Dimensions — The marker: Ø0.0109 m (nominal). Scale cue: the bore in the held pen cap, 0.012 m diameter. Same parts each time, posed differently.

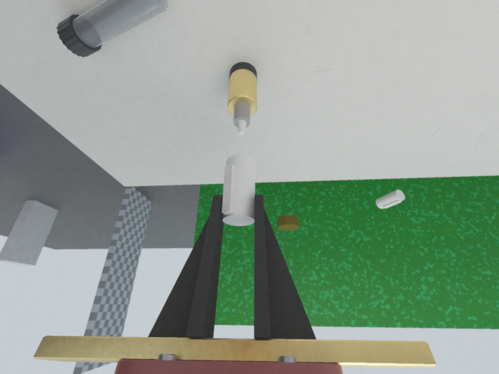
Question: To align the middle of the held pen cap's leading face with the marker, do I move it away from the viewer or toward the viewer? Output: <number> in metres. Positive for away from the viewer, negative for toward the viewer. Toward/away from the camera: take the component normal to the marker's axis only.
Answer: 0.0000
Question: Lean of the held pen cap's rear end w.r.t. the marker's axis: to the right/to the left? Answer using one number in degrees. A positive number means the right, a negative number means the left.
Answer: 0.0
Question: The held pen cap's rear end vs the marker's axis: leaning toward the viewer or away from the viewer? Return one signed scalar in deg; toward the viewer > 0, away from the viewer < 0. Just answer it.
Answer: 0.0
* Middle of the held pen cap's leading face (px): (240, 162)
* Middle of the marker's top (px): (241, 133)
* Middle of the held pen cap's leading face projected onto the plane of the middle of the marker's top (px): (241, 133)

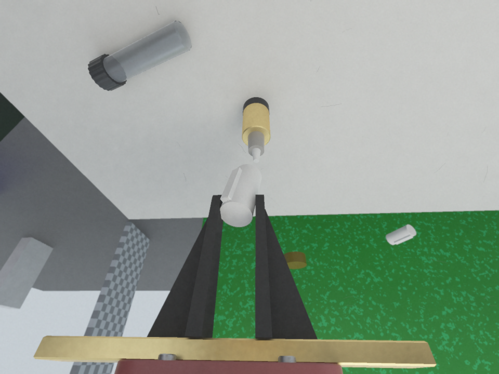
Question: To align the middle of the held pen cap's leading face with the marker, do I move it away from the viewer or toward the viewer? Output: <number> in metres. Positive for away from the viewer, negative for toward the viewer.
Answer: -0.0022
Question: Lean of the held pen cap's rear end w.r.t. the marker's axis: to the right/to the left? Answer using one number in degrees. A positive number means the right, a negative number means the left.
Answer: -8.8
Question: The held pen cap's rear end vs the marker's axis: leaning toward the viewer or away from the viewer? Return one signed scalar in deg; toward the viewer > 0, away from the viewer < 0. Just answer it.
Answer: 16.7
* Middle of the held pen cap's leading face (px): (248, 175)
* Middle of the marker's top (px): (256, 160)
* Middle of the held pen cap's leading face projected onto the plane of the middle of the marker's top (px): (248, 163)

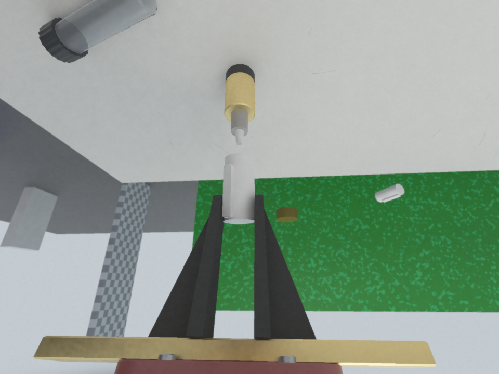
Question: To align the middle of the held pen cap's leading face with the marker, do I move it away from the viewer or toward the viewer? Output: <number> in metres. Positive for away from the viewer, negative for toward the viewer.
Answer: 0.0036
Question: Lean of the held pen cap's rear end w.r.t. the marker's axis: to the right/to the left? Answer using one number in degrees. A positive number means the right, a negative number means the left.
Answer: 1.0
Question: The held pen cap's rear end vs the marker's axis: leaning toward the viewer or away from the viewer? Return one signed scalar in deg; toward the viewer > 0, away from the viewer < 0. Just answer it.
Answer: -5.5
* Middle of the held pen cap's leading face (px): (239, 159)
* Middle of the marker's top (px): (239, 143)
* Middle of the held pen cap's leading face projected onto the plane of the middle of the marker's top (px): (239, 140)

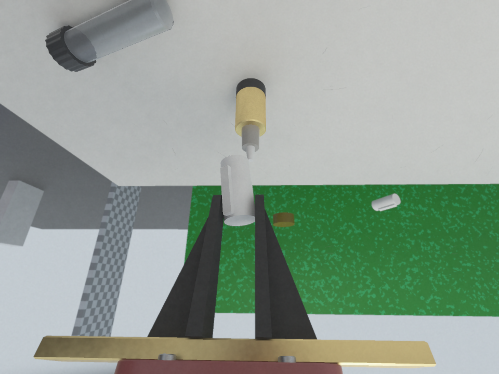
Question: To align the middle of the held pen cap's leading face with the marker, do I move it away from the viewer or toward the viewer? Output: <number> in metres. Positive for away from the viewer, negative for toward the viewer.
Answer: 0.0021
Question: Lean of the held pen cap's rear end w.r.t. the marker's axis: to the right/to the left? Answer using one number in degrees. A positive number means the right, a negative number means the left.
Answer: 6.6
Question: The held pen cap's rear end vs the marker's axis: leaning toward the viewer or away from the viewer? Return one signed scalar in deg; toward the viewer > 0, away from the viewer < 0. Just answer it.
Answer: 4.6
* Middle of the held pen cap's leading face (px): (234, 162)
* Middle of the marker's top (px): (250, 160)
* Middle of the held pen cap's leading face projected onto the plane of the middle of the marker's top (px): (234, 158)
